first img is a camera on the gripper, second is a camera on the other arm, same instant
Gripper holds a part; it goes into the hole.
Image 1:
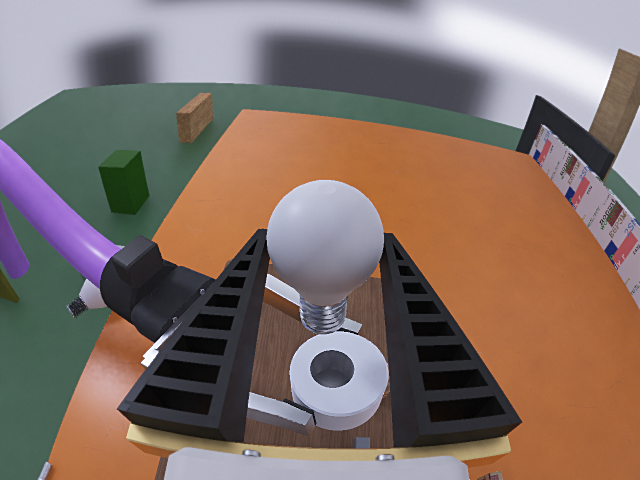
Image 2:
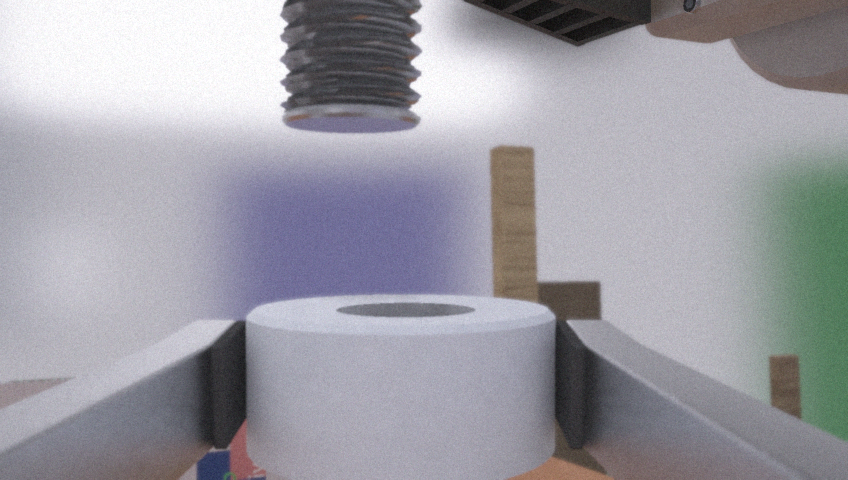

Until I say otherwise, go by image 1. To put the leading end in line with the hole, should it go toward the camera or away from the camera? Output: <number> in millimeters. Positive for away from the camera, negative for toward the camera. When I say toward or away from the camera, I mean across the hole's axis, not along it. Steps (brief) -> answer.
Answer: Image 1: leading end at (322, 317), hole at (332, 368)
Image 2: leading end at (351, 126), hole at (405, 309)
Let g be the gap along the axis, d the offset away from image 1's camera, and s the offset to the right in image 1
s ≈ -7.3 mm
In image 1 it looks 28.5 mm out along the axis: 0.49 g + 0.87 d + 0.03 s = 28.5
In image 2 it looks 33.1 mm out along the axis: 0.99 g - 0.04 d + 0.1 s = 33.1
Solving: g = 34.7 mm, d = 13.5 mm
Final answer: -13.5
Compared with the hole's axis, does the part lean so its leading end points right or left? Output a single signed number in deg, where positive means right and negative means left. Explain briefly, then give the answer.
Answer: Leading end at (322, 317)
50 mm back along its center line: (324, 251)
If it were straight, that would be at (324, 251)
The difference has a component of 0.0 px left
At about 2.16 px/mm, that's 0.0 / 2.16 = 0.0 mm
Its back end leans asin(0.0 / 50) = 0° that way
Final answer: 0
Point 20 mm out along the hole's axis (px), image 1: (333, 351)
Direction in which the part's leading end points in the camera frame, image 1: [-0.03, 0.76, 0.65]
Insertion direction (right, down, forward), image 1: [-0.03, 0.76, 0.65]
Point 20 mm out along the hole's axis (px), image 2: (405, 207)
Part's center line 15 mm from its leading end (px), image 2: (351, 42)
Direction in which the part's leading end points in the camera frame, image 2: [0.00, 1.00, 0.02]
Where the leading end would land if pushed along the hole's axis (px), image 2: (351, 316)
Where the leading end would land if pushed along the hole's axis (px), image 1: (321, 349)
